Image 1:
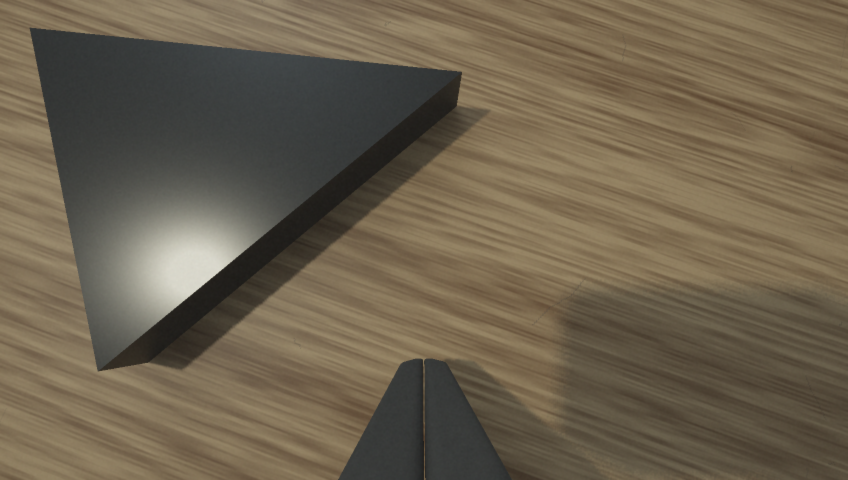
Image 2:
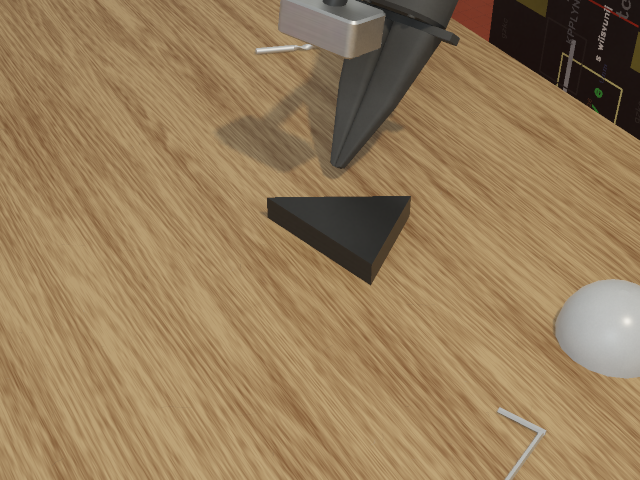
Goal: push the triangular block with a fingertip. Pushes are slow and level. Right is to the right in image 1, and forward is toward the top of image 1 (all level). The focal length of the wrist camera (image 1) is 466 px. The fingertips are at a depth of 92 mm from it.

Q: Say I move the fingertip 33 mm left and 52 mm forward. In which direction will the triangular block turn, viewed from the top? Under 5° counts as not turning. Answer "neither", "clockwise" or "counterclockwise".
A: counterclockwise

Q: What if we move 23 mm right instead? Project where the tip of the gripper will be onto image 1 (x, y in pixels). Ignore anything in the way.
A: (539, 369)
